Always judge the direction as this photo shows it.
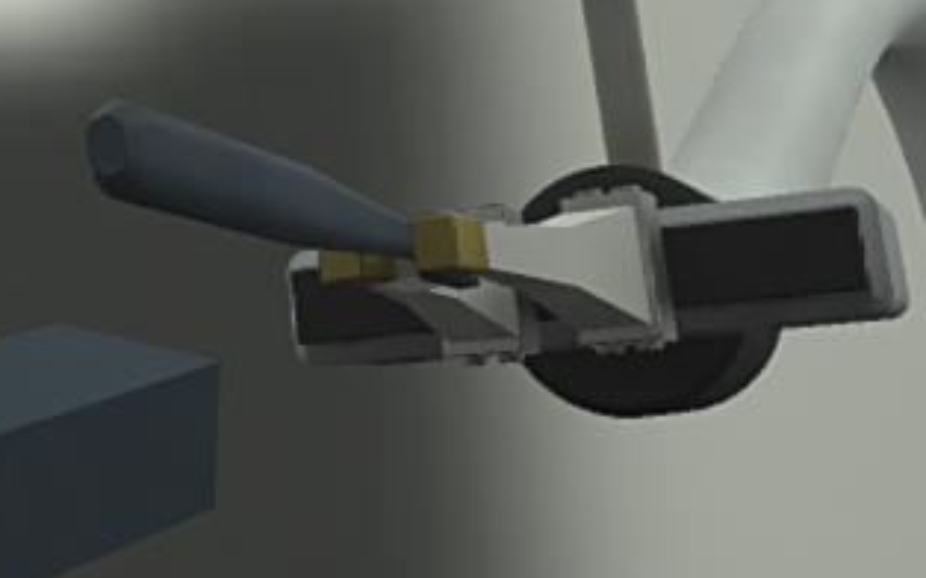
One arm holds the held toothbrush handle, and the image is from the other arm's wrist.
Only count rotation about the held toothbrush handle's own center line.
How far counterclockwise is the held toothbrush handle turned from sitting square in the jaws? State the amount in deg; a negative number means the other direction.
+4
